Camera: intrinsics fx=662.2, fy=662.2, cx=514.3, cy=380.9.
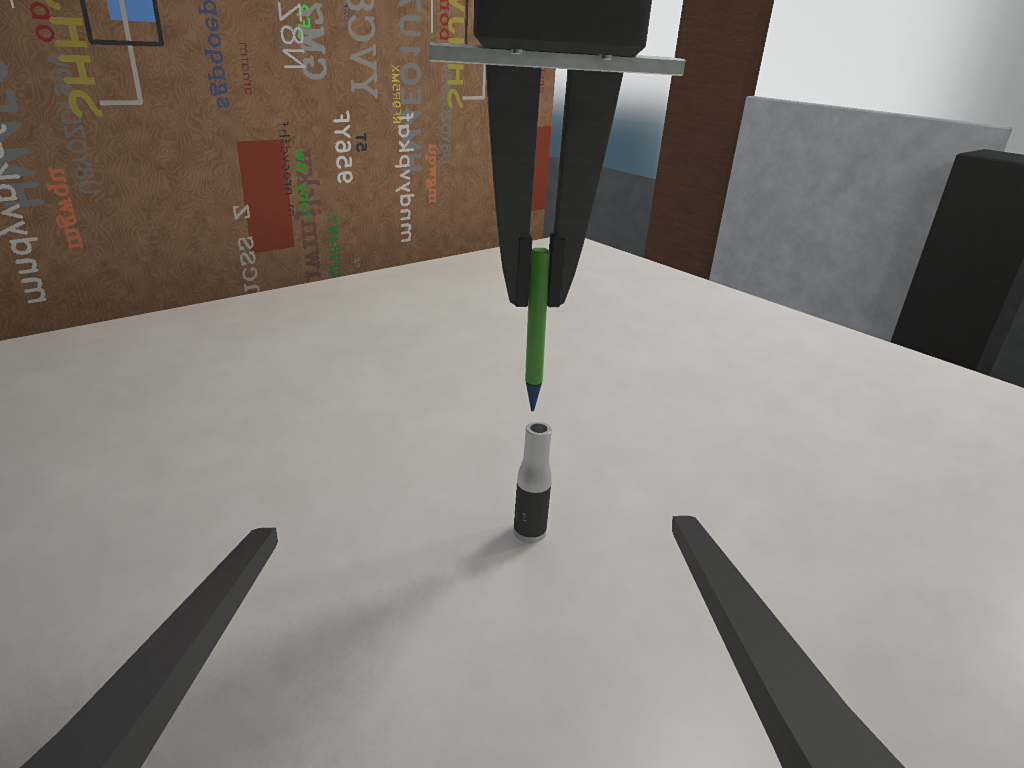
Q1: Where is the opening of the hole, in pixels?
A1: (538, 428)
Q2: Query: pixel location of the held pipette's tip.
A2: (532, 410)
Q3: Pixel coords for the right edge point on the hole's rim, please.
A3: (547, 429)
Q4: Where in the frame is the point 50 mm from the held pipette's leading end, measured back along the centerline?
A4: (536, 319)
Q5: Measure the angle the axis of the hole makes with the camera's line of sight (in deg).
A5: 58°
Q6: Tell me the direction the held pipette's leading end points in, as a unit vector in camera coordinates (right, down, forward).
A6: [-0.03, 0.89, 0.45]
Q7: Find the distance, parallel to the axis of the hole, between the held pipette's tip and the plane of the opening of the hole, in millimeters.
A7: 10.2 mm
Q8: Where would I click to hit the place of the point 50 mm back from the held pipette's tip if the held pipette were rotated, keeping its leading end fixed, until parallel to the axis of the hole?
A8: (539, 320)
